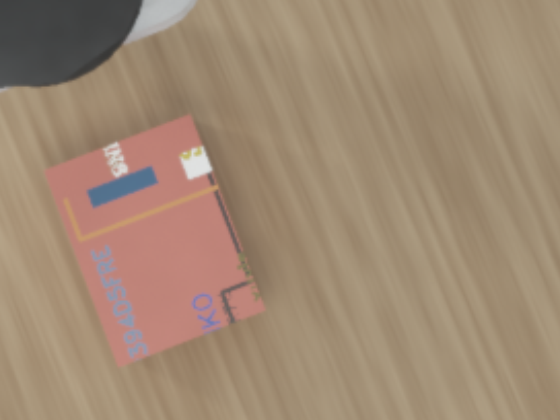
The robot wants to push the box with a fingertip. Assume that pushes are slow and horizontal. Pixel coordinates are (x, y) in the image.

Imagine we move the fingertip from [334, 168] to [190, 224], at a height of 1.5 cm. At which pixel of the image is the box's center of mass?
[156, 239]

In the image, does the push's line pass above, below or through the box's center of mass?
Through it

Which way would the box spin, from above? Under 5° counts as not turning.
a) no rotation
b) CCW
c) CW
a
